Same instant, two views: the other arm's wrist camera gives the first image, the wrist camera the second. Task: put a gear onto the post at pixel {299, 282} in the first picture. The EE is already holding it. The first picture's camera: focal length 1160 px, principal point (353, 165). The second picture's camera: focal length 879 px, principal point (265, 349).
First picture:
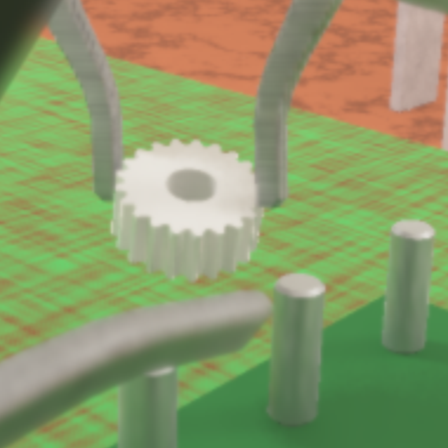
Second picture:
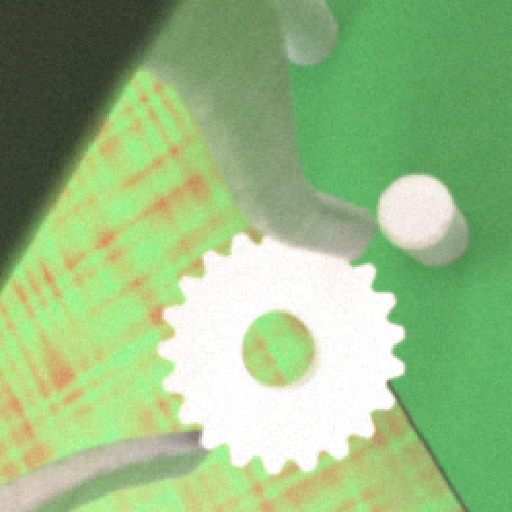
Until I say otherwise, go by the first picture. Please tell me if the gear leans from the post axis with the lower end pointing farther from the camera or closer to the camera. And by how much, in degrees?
Farther, 19°
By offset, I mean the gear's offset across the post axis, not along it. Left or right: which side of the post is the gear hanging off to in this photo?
left
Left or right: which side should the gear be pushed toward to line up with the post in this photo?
right
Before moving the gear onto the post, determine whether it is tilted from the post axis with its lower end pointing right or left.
Left
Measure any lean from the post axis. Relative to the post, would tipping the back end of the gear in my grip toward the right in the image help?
No
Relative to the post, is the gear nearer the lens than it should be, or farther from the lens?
Farther
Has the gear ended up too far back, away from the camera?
Yes
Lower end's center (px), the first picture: (185, 230)
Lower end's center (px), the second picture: (276, 348)
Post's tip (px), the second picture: (414, 210)
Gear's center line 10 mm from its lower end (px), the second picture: (281, 350)
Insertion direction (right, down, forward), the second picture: [0.29, -0.01, 0.96]
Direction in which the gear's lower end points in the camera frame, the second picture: [-0.05, -0.02, 1.00]
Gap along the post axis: 6 mm
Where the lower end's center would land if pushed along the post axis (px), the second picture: (287, 348)
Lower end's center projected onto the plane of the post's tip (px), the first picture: (185, 256)
